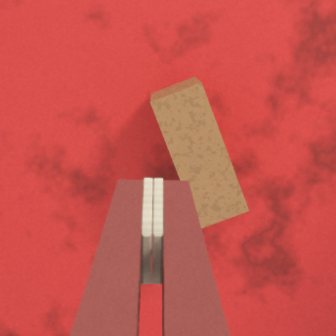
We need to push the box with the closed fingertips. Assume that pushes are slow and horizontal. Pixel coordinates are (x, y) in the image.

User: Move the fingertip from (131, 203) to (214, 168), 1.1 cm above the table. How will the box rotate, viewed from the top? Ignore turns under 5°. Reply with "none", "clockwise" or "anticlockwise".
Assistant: anticlockwise
